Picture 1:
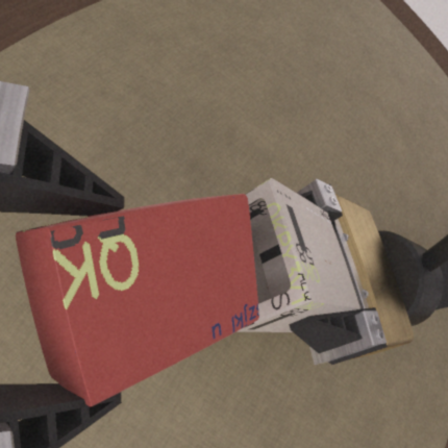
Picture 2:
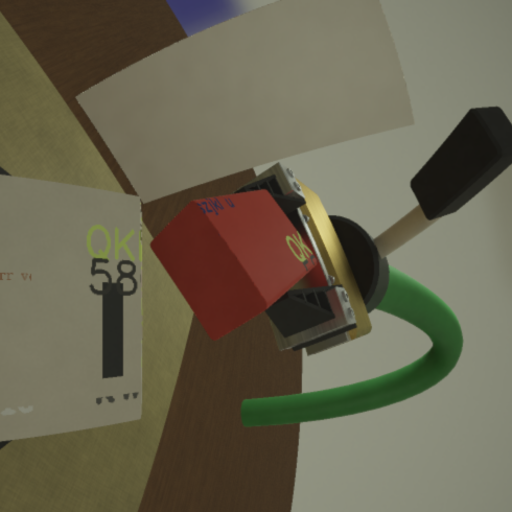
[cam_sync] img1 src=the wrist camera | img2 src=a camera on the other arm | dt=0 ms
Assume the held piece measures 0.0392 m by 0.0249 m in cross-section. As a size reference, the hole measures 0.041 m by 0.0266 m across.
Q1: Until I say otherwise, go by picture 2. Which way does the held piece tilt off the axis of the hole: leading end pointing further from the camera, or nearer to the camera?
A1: nearer
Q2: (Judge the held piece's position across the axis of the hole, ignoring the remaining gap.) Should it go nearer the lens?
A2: No
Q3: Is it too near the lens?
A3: Yes
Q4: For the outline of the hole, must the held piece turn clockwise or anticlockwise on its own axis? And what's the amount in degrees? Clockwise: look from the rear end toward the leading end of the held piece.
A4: anticlockwise, 27°
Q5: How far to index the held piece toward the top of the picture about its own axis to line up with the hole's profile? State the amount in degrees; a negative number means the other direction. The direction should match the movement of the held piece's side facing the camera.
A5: -27
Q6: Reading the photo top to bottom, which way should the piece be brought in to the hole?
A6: Toward the bottom
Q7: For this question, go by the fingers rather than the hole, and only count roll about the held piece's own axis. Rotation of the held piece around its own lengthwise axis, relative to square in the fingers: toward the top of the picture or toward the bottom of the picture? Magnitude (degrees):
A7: up, 7°
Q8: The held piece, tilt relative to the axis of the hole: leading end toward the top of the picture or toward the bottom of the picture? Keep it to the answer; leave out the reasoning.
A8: down
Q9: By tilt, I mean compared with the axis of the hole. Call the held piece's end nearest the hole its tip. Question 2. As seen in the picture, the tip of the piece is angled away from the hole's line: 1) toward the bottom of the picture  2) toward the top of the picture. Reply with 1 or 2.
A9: 1
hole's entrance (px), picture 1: [250, 253]
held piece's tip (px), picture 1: [223, 257]
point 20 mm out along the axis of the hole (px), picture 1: [218, 244]
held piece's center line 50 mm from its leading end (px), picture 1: [82, 303]
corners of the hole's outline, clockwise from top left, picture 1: [215, 224], [263, 195], [292, 289], [237, 312]
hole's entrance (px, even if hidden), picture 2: [104, 308]
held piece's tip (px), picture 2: [204, 272]
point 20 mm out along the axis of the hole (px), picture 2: [161, 308]
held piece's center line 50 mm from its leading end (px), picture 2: [264, 244]
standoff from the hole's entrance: 30.8 mm
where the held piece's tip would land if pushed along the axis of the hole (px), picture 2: [120, 266]
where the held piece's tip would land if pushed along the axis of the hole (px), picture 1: [274, 270]
